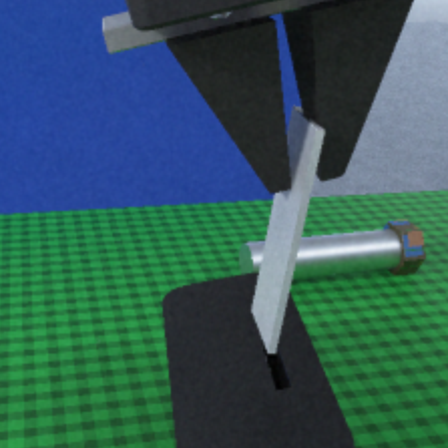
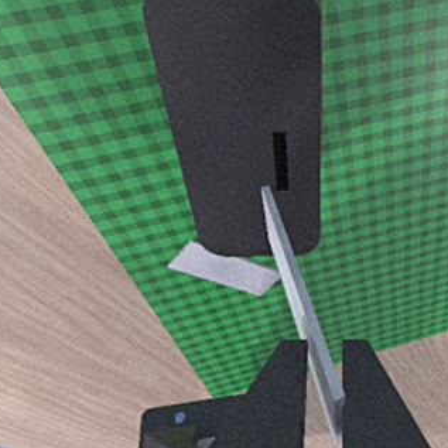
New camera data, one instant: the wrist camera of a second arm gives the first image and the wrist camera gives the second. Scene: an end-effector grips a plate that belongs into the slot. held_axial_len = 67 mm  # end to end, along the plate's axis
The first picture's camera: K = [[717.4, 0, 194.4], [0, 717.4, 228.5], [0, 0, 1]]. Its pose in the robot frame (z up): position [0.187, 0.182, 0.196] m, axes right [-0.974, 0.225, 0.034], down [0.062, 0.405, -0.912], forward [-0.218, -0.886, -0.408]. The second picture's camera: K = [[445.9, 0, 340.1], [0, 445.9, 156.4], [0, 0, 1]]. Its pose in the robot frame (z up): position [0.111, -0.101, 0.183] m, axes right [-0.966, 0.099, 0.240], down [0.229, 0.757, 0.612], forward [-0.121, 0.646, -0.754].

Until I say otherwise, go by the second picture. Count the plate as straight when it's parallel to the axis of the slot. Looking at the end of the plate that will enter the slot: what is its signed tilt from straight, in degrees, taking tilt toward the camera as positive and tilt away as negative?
-3°

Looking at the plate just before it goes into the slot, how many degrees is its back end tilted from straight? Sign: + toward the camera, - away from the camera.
+3°

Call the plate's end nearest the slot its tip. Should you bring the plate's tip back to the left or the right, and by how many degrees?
The right, 17°

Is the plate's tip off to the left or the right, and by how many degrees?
The left, 17°

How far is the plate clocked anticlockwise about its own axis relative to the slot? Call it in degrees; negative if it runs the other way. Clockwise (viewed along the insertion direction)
2

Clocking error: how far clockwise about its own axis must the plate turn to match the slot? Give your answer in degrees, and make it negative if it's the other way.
2

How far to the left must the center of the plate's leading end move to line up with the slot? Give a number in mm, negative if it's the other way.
-2.5

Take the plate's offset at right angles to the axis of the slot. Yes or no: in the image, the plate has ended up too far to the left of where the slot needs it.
Yes

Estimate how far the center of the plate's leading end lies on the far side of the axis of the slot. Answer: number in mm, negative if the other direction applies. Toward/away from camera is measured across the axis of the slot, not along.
7.2

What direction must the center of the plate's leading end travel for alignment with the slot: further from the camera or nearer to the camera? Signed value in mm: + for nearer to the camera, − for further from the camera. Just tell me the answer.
7.2
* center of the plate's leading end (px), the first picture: (262, 331)
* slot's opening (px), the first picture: (275, 363)
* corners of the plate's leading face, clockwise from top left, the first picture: (251, 310), (258, 311), (275, 354), (267, 353)
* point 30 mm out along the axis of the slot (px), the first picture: (264, 283)
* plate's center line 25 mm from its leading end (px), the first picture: (278, 257)
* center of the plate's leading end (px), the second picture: (268, 213)
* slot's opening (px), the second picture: (281, 163)
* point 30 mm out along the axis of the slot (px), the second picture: (275, 227)
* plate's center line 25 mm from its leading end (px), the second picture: (288, 272)
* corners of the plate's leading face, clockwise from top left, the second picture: (261, 186), (268, 185), (275, 237), (269, 239)
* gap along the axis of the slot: 17.5 mm
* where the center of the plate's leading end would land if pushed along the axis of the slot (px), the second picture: (272, 178)
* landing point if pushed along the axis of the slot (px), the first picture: (269, 377)

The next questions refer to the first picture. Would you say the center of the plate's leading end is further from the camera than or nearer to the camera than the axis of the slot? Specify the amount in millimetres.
7.2 mm nearer

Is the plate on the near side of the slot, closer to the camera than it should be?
Yes
